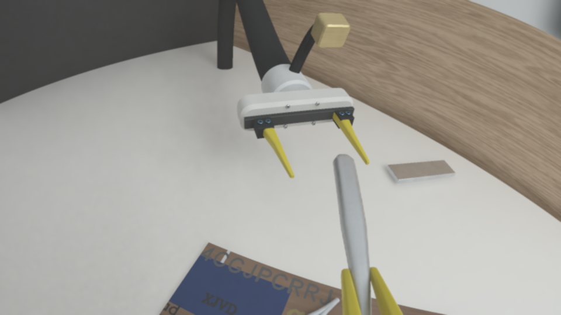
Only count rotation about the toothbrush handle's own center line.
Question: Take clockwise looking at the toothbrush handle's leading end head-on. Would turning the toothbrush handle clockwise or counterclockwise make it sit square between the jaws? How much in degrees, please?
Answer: Clockwise, 6 degrees
